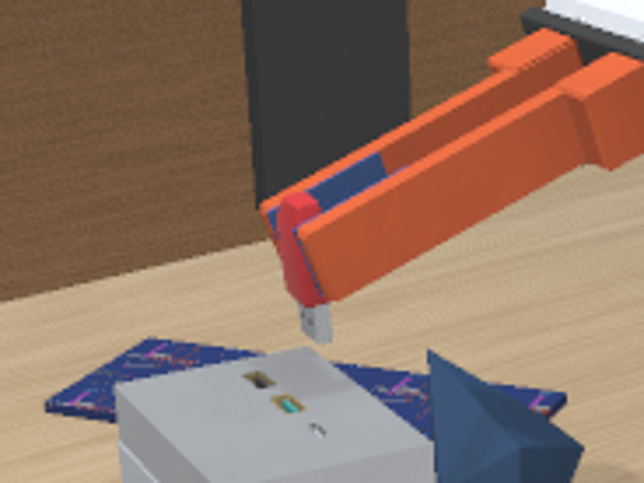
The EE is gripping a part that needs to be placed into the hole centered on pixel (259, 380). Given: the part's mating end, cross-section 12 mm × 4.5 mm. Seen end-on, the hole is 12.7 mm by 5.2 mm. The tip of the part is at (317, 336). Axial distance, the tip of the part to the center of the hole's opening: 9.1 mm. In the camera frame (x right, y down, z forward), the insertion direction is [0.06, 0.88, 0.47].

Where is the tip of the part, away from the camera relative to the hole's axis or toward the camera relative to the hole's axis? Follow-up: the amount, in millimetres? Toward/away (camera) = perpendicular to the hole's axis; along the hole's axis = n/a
Hard to tell from this view: somewhere between 3.0 mm toward and 8.0 mm away. A closer look or another angle would help.
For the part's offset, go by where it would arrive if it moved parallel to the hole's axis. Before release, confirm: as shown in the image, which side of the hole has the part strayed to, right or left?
Right
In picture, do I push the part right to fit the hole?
No
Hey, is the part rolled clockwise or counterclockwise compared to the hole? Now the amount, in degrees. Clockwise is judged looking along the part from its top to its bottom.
Unclear from this view: probably between 14° clockwise and 23° counterclockwise. I'd look again from closer, or from another side.
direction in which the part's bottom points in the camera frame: [0.11, 0.84, 0.53]
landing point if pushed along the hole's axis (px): (319, 368)
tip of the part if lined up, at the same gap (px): (257, 348)
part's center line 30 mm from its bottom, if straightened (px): (310, 228)
